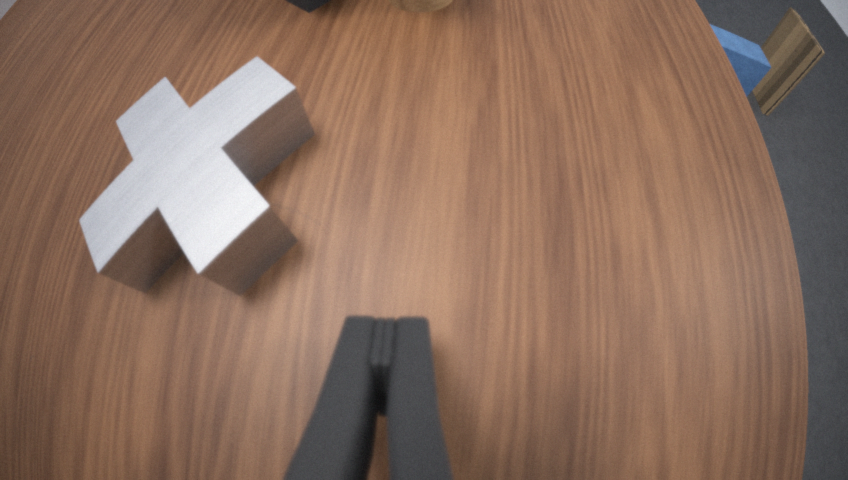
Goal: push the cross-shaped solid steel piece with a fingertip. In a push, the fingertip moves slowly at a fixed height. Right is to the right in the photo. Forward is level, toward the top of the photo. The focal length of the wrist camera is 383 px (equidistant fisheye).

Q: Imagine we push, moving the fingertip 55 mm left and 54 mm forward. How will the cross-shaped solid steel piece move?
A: It slides, and turns counterclockwise by about 15° (seen from above).

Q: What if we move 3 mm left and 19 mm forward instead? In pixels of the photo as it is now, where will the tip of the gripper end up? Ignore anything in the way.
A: [378, 271]

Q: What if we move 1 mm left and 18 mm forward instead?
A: [385, 278]

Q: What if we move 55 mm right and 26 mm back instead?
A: [604, 435]

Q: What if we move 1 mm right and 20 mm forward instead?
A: [395, 268]

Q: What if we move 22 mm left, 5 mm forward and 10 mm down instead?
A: [315, 328]
